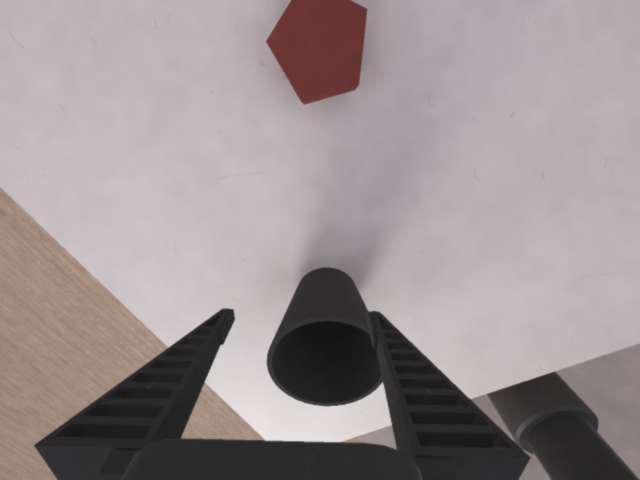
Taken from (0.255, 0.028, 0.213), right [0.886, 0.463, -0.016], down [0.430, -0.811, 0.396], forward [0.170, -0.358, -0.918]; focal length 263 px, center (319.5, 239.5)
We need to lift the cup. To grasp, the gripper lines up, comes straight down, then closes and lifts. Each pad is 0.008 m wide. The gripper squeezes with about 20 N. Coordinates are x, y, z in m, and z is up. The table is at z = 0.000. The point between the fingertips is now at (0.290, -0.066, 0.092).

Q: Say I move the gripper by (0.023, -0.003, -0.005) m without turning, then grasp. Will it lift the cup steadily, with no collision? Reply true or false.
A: false

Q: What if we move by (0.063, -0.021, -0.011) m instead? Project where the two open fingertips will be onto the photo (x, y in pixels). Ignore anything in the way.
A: (315, 360) and (427, 362)

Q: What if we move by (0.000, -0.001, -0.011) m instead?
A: (239, 302) and (364, 305)

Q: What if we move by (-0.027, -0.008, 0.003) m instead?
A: (183, 308) and (319, 311)

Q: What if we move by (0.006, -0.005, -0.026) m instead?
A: (252, 297) and (365, 299)
